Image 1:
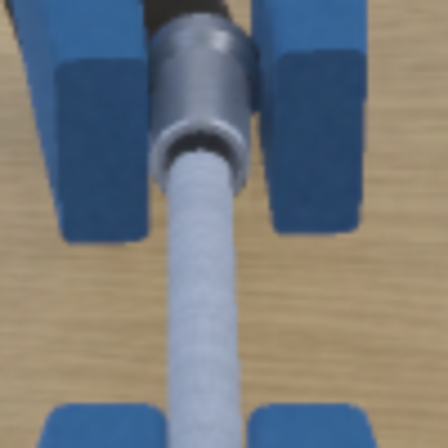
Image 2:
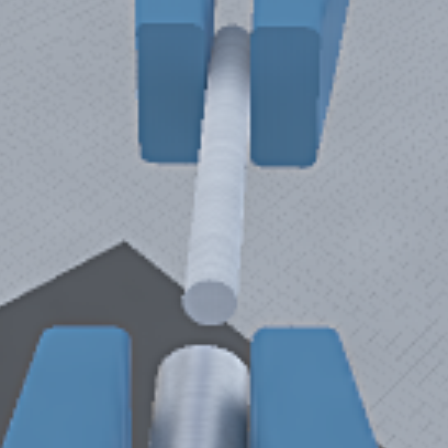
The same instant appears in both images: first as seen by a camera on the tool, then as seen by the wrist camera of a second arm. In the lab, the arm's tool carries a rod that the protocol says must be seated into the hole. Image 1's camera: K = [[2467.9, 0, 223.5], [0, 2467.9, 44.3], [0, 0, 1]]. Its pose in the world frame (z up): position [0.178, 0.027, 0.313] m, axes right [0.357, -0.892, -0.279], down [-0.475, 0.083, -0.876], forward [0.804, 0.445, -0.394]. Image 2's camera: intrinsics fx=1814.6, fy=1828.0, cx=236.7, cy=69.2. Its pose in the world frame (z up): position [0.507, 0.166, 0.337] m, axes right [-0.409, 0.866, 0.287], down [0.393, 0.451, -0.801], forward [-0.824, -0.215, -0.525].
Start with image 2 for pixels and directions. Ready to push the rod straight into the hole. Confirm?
No. Tilt the rod's rear end 6° nearer to the camera, pivoting on its tip. Move the rod 3.0 mm further from the camera. Then guide it straight in.
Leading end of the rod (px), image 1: (199, 177)
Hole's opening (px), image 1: (200, 165)
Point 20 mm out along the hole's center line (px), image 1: (199, 264)
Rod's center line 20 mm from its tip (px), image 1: (201, 304)
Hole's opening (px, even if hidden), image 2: (204, 378)
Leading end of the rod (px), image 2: (210, 302)
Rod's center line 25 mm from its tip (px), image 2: (220, 185)
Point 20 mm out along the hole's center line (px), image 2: (215, 258)
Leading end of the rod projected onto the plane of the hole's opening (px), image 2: (204, 356)
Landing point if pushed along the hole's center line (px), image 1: (199, 137)
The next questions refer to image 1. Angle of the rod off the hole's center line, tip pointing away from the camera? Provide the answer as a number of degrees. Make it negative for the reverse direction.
-6
